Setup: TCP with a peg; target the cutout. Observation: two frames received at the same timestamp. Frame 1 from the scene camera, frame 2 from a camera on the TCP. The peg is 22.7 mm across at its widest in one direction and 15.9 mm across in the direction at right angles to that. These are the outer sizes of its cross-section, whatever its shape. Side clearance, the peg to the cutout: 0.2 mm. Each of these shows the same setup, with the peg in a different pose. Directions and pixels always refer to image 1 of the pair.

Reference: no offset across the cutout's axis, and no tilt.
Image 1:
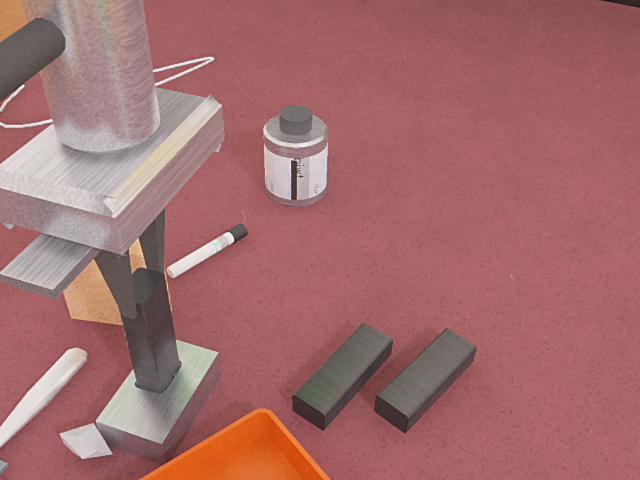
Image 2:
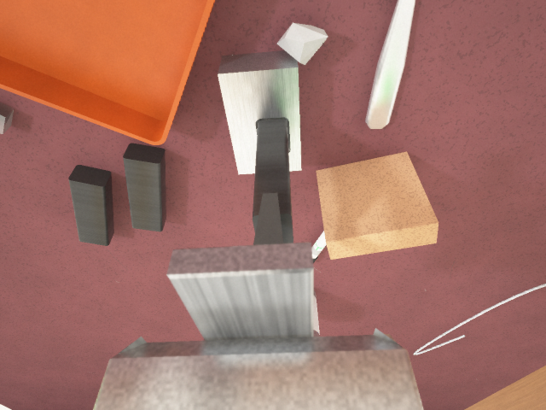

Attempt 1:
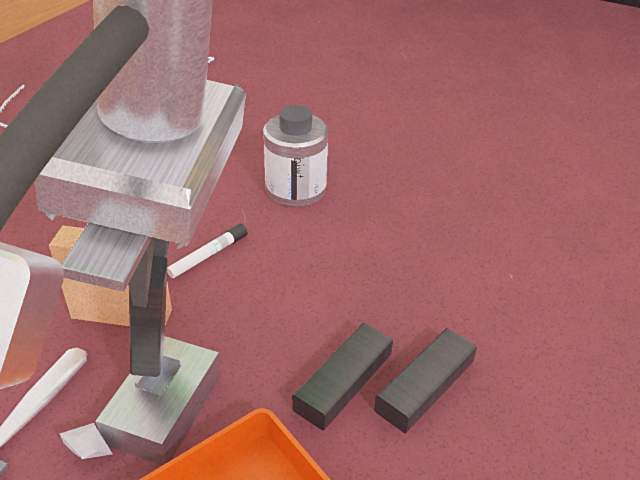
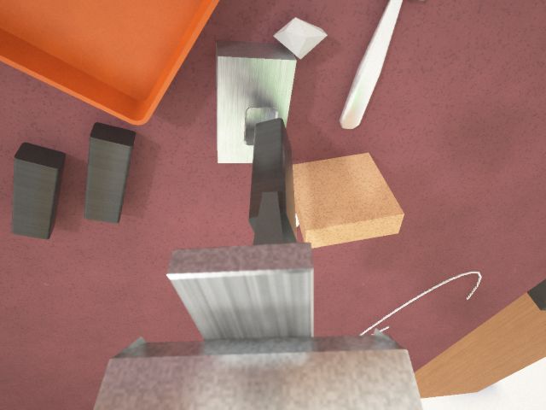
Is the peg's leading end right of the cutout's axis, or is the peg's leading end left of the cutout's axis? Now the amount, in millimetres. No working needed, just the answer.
left, 4.3 mm

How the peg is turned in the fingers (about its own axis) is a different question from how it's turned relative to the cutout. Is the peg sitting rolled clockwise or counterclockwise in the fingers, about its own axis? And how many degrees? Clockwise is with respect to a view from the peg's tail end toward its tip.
counterclockwise, 11 deg

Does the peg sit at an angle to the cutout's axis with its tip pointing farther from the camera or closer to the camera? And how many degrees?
farther, 4 deg

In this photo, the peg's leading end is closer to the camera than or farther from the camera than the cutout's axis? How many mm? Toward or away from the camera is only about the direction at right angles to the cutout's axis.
farther, 5.1 mm

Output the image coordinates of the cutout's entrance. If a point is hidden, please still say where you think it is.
(158,373)

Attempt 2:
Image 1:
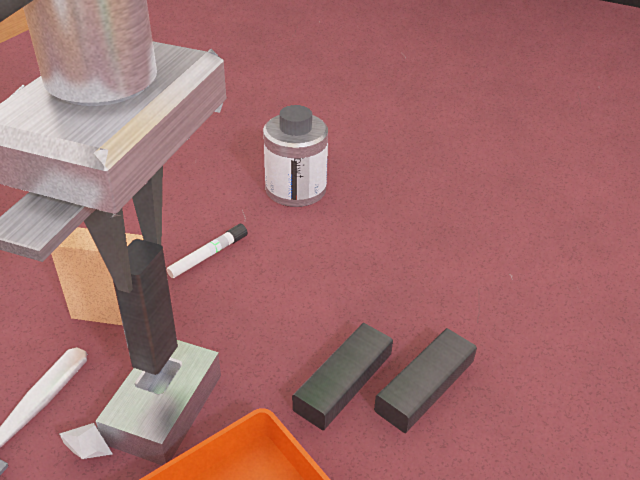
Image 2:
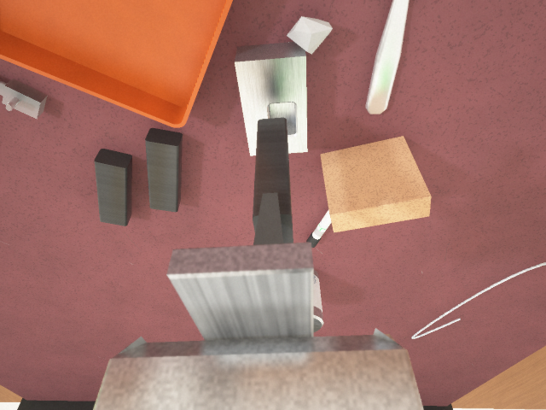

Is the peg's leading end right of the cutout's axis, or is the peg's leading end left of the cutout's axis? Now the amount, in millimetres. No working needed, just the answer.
right, 0.1 mm

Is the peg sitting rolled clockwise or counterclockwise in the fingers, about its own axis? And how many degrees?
0 deg

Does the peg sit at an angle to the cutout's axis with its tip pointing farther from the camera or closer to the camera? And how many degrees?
closer, 1 deg

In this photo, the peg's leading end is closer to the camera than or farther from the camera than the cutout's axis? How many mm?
closer, 8.5 mm

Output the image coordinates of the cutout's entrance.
(158,373)
